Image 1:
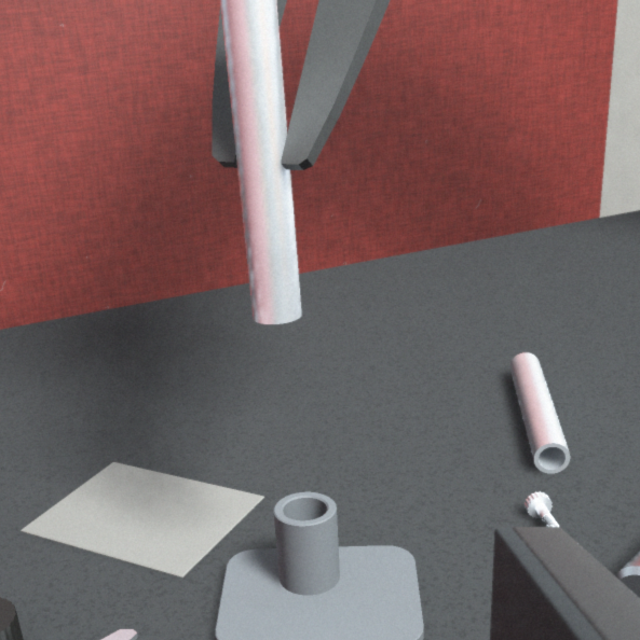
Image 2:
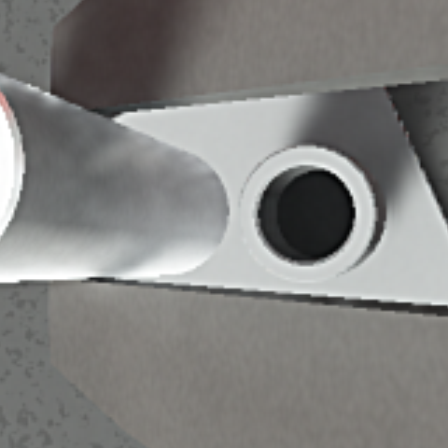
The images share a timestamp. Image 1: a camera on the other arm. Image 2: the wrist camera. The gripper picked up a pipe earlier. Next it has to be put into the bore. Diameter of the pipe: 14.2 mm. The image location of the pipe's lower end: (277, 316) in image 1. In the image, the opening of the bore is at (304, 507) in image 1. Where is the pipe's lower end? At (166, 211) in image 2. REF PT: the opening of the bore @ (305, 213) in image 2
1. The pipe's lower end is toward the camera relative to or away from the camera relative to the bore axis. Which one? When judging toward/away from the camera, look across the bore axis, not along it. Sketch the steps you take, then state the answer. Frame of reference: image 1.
Tip at (277, 316), bore at (304, 507)
Gap along the axis ≈ 70.2 mm
Pushed straight in, it lands at (292, 520)
Its miss has a component of 12.2 px toward the camera
Scale that way ≈ 1.64 px/mm
Offset = 12.2 / 1.64 = 7.4 mm
So: Toward
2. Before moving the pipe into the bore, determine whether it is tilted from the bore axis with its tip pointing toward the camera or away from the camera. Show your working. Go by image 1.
Tip at (277, 316)
50 mm back along its center line: (261, 138)
If it were straight, that would be at (264, 138)
The difference has a component of 0.9 px away from the camera
At about 0.65 px/mm, that's 0.9 / 0.65 = 1.4 mm
Its back end leans asin(1.4 / 50) = 2° that way, so its tip points toward the camera
So: Toward
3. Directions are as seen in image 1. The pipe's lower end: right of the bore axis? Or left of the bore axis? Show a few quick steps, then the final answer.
Tip at (277, 316), bore at (304, 507)
Gap along the axis ≈ 70.2 mm
Pushed straight in, it lands at (292, 520)
Its miss has a component of 13.1 px left
Scale that way ≈ 3.06 px/mm
Offset = 13.1 / 3.06 = 4.3 mm
So: Left
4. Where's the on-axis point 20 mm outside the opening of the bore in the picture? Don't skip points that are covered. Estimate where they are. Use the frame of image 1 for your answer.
(301, 454)
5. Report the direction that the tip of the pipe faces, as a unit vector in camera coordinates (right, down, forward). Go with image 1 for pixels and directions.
[0.09, 0.90, 0.42]
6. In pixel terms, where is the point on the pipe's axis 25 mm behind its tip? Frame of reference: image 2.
(124, 204)
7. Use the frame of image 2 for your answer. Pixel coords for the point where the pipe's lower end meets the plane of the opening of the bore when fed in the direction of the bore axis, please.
(249, 212)
